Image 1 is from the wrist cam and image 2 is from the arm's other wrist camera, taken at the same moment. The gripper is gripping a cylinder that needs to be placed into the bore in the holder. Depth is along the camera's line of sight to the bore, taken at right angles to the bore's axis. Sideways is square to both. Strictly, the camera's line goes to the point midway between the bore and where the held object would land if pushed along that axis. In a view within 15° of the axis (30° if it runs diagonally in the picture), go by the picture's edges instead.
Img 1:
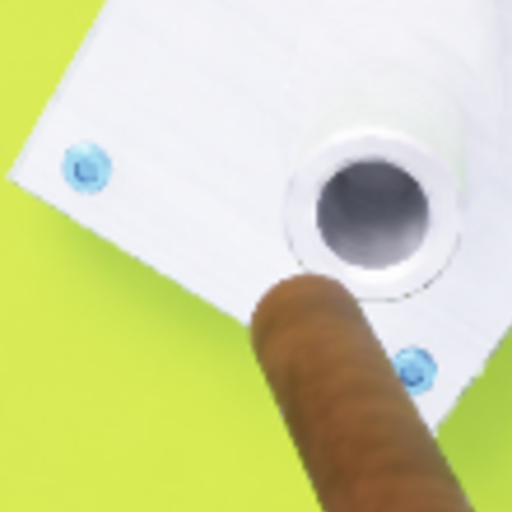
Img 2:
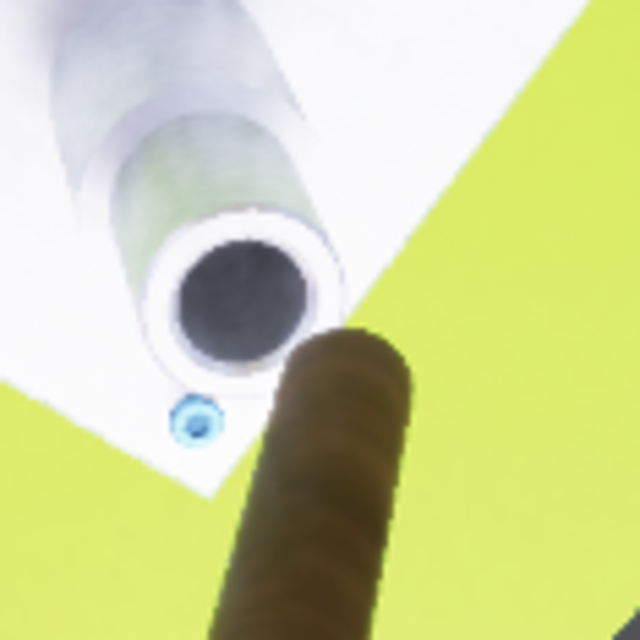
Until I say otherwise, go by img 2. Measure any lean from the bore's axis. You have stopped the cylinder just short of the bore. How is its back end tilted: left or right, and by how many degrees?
Left, 15°
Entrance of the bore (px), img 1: [372, 219]
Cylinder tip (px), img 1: [306, 328]
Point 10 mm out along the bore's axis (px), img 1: [362, 275]
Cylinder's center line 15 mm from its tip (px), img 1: [354, 426]
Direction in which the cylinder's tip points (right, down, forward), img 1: [-0.21, -0.54, 0.82]
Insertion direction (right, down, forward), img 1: [0.06, -0.56, 0.82]
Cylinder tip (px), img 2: [345, 389]
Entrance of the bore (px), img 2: [243, 306]
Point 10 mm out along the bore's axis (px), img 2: [270, 375]
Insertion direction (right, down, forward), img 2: [-0.07, -0.56, 0.82]
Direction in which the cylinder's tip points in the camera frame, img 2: [0.21, -0.56, 0.80]
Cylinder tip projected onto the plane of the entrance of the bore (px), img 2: [299, 282]
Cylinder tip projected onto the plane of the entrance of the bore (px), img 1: [325, 238]
